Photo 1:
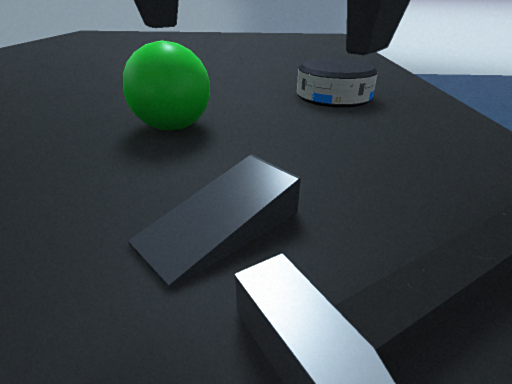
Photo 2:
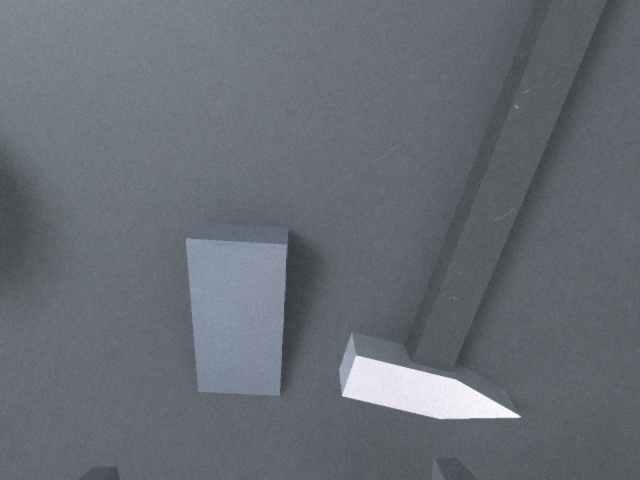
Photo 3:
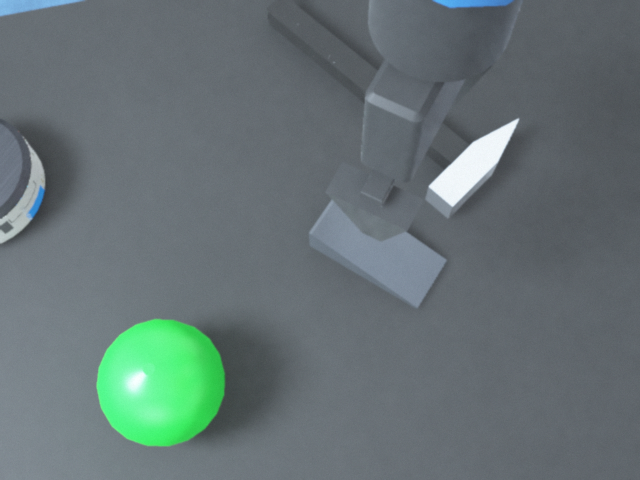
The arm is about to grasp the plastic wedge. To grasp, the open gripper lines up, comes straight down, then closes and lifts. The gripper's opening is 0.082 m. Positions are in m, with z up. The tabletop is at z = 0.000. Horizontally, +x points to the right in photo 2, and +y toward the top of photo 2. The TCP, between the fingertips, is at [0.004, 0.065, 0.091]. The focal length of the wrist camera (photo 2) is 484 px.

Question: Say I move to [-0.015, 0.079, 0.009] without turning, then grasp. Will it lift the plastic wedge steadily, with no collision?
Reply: Yes

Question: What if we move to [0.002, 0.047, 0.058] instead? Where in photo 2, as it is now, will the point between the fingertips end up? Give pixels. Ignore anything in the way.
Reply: [277, 444]
